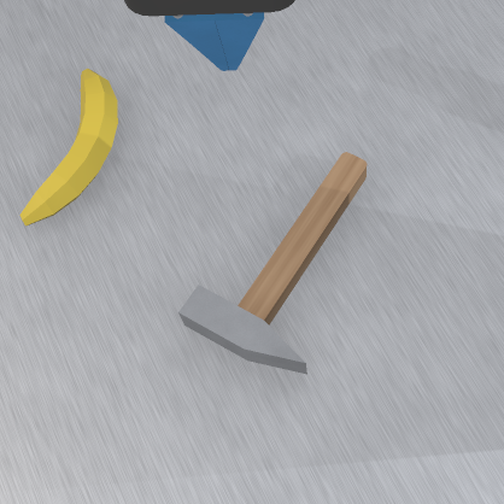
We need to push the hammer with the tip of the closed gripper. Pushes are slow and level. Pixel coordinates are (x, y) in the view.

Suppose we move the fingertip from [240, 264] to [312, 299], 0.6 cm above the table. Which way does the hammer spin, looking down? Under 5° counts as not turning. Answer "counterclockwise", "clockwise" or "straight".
clockwise
